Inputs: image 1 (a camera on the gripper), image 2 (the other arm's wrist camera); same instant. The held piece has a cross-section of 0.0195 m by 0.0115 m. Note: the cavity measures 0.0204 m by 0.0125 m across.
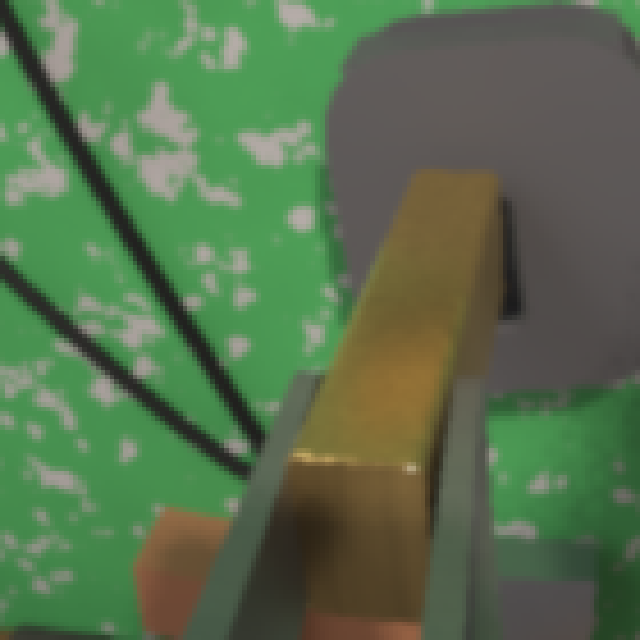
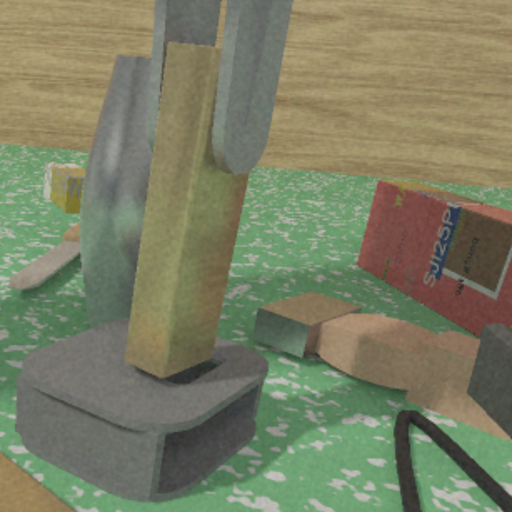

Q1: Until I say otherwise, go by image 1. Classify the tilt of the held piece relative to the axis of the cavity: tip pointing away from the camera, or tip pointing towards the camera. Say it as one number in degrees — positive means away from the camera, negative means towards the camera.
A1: 0
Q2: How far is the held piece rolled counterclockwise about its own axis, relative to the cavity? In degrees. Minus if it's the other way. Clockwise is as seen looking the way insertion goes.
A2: -6
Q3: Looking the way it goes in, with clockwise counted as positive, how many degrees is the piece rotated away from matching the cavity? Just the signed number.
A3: +6
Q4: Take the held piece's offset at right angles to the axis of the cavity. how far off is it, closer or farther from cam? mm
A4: closer, 5.9 mm
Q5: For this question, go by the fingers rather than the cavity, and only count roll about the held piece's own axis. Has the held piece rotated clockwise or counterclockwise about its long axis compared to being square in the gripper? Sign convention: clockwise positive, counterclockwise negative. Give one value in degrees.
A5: 0
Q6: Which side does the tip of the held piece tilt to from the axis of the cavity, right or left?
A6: Right
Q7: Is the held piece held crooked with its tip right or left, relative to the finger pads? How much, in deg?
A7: Right, 4°
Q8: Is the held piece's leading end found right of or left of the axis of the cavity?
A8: Left
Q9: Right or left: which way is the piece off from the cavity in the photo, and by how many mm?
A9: Left, 2.0 mm
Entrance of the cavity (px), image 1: [467, 266]
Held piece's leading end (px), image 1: [458, 235]
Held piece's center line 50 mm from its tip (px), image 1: [390, 460]
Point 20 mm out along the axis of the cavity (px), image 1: [452, 341]
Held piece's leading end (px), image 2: [168, 358]
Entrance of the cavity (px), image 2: [181, 362]
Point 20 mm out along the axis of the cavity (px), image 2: [193, 279]
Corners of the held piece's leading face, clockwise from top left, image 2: [121, 360], [174, 340], [214, 357], [162, 379]
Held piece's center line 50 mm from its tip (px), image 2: [209, 122]
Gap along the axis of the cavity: 2.8 mm
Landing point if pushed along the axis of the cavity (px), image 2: [167, 370]
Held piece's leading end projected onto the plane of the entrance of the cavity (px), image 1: [460, 226]
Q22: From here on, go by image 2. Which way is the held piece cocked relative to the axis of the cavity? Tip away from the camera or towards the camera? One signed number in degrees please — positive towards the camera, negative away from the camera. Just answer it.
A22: -1
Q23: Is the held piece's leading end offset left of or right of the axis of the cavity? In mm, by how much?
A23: Left, 2.9 mm
